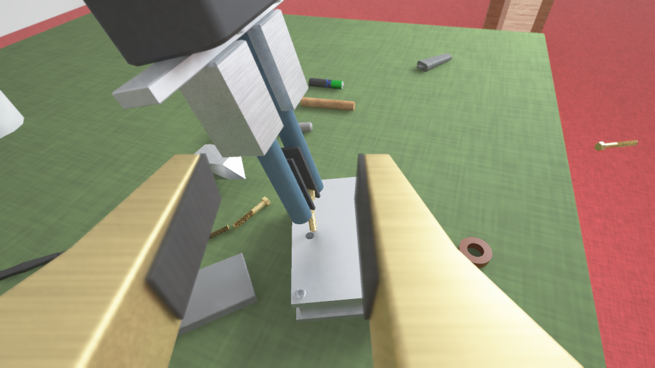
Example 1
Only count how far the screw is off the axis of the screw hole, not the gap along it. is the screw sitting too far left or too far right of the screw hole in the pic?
too far right

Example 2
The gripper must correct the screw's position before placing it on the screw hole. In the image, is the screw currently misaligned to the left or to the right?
To the right

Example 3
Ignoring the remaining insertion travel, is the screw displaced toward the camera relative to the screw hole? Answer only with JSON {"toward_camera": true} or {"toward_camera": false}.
{"toward_camera": false}
